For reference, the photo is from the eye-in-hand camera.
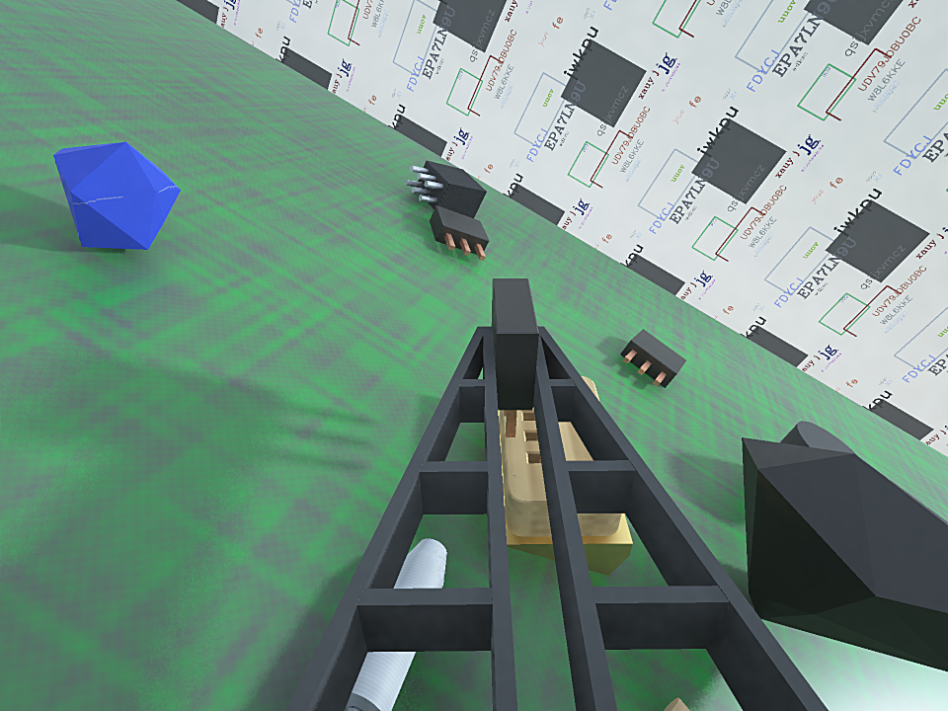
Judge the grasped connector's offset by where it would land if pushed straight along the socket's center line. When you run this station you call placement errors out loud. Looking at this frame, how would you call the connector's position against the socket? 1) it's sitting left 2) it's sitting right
1
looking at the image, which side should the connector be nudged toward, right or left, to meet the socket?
right
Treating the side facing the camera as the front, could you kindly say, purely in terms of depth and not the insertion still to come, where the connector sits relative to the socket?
Behind it
